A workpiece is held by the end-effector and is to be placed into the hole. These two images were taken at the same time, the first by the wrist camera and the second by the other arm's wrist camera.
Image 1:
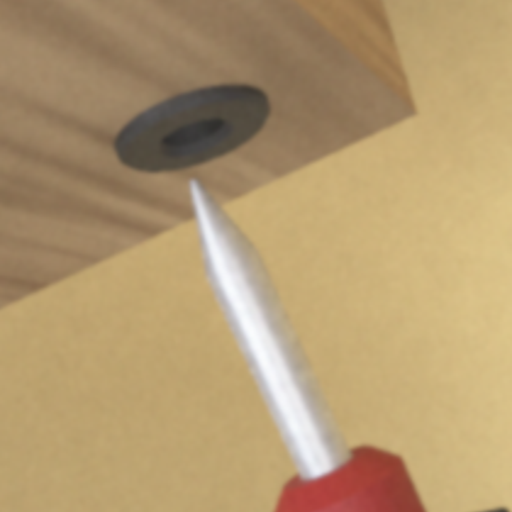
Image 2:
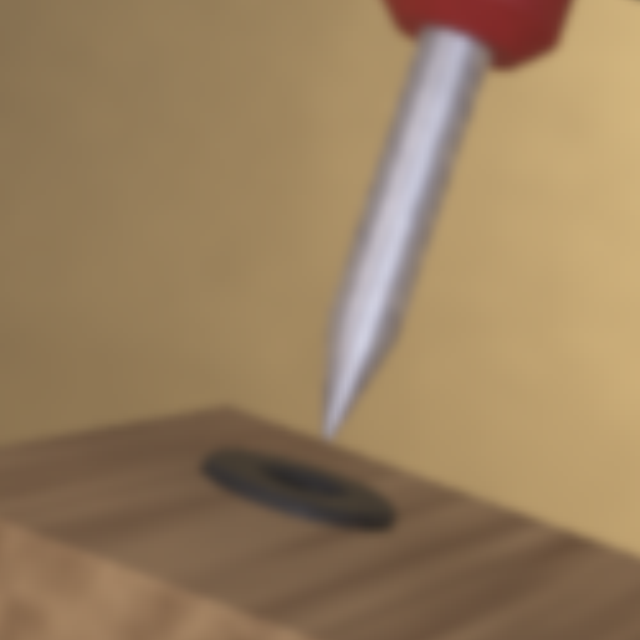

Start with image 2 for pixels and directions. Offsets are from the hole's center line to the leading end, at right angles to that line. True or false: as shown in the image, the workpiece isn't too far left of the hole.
True
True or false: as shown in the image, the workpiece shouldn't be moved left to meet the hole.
False
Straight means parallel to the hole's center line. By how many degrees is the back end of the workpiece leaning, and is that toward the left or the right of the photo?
2.5°, toward the right.
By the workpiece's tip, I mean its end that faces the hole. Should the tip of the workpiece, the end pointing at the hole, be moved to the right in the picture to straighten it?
Yes
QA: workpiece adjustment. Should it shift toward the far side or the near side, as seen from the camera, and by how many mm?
Far side, 1 mm
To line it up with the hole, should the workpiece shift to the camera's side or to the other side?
the other side
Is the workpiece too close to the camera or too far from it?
Too close
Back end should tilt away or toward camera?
toward
